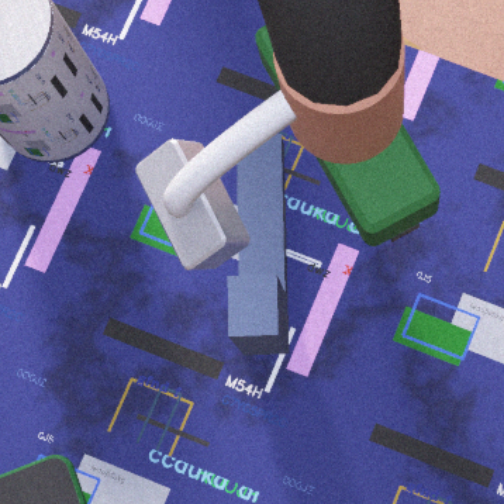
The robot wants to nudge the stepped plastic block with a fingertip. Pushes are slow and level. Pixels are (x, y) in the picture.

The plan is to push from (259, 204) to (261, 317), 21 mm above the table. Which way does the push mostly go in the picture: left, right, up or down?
down

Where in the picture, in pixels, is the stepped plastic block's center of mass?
(260, 270)

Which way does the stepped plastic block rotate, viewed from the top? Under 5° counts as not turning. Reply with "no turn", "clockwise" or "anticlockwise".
no turn
